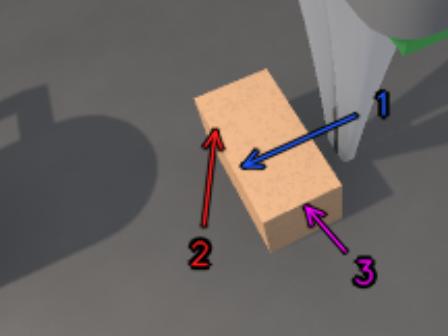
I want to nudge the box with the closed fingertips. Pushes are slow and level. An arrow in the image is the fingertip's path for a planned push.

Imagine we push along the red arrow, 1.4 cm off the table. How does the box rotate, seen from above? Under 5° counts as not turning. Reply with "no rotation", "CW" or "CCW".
CW
